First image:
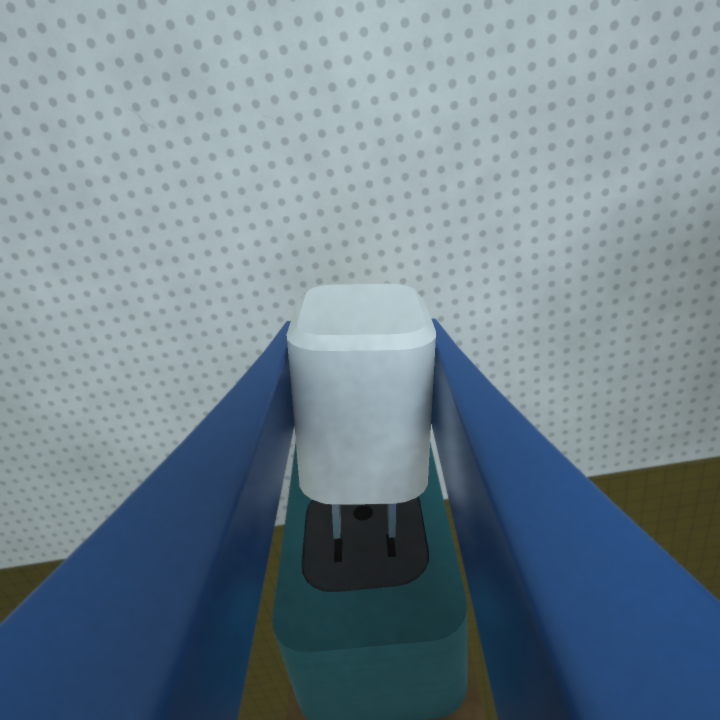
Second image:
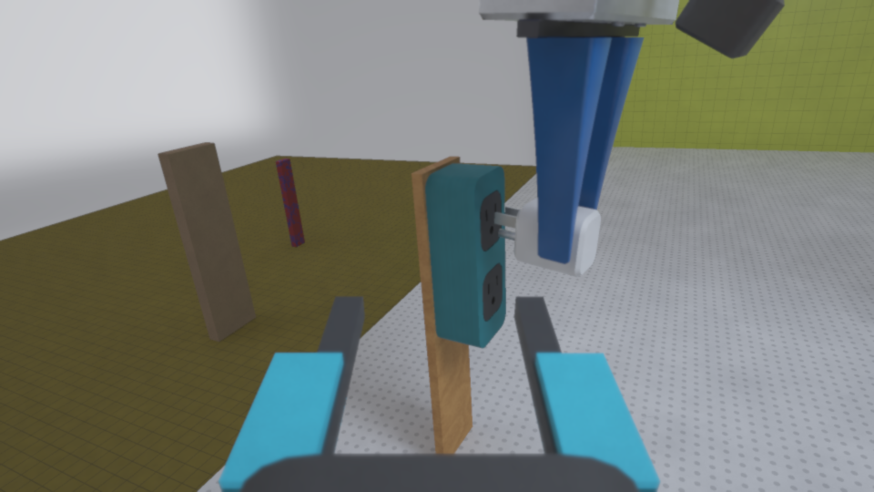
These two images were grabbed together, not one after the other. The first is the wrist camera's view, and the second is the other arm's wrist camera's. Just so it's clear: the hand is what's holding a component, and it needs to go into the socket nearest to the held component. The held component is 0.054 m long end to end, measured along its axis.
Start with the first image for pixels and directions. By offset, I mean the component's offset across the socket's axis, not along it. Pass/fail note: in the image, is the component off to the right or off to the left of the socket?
Off to the right

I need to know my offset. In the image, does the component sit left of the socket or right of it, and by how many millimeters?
Right of it, 0.7 mm

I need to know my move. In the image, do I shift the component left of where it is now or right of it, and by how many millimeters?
Left of it, 0.7 mm

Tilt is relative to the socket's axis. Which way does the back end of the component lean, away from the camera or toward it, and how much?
Away from the camera, 4 degrees.

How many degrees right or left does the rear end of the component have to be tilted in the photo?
6° left.

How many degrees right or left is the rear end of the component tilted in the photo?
6° right.
